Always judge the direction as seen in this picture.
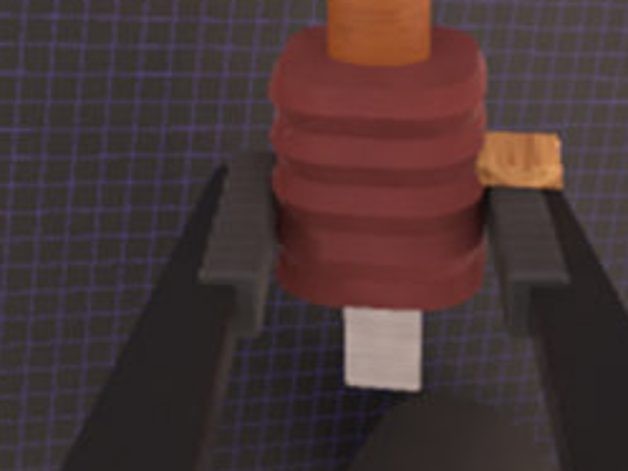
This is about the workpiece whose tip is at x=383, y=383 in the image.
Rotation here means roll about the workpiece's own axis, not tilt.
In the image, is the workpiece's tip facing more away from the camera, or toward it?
away

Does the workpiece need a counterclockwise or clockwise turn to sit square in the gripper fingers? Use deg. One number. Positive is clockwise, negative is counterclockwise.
-6
